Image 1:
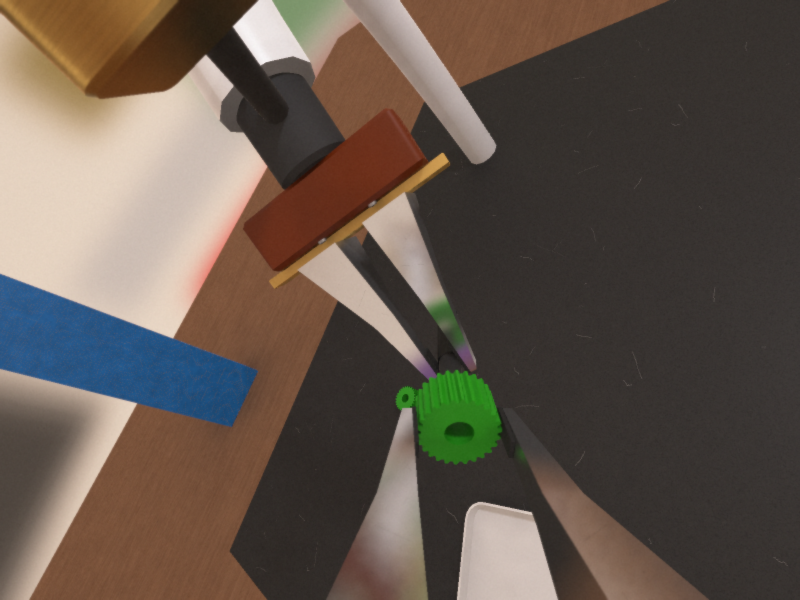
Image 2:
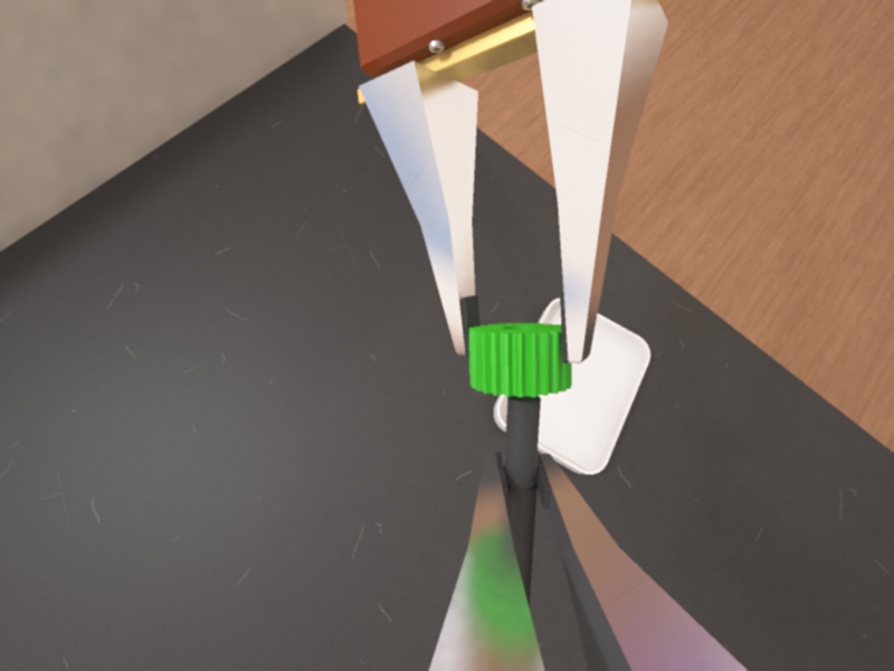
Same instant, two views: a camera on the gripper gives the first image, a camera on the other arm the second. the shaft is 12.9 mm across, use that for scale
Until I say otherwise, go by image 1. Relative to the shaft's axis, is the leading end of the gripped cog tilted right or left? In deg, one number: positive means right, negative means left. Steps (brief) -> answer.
Leading end at [453, 401]
20 mm back along its center line: [458, 431]
If it were straight, that would be at [455, 431]
The difference has a component of 3.3 px right
At about 2.27 px/mm, that's 3.3 / 2.27 = 1.5 mm
Its tail end leans asin(1.5 / 20) = 4° that way, so its leading end points left
=> -4
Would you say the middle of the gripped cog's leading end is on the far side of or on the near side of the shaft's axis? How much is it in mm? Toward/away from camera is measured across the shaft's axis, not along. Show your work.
Image 1: leading end at [453, 401], shaft at [452, 400]
Image 2: leading end at [520, 384], shaft at [524, 397]
Let g be the gap along the axis, d the offset away from image 1's camera, and s the offset to the right in image 1
s ≈ 0.5 mm
In image 1 it looks 0.6 mm out along the axis: 0.63 g + 0.77 d = 0.6
In image 2 it looks 4.7 mm out along the axis: 0.96 g + 0.27 d + 0.09 s = 4.7
Solving: g = 6.0 mm, d = -4.1 mm
=> near side, 4.1 mm
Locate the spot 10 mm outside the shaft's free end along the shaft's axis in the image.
[453, 413]
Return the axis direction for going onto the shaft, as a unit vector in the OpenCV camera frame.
[0.08, -0.42, 0.90]
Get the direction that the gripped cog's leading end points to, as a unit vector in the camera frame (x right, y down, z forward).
[0.01, -0.42, 0.91]
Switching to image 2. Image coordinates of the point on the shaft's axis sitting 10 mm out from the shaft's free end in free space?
[525, 372]
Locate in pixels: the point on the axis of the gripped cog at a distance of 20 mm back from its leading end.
[519, 331]
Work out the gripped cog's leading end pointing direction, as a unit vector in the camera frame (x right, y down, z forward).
[0.03, 0.99, 0.12]
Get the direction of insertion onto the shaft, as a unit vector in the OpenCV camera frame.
[-0.03, 0.99, 0.16]
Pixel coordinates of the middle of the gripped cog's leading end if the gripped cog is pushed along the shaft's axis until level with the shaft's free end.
[519, 399]
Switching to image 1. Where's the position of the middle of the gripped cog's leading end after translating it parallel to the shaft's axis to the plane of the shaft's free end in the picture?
[453, 393]
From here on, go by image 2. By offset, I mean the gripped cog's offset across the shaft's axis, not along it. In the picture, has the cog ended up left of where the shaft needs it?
Yes
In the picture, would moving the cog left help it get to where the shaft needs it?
No
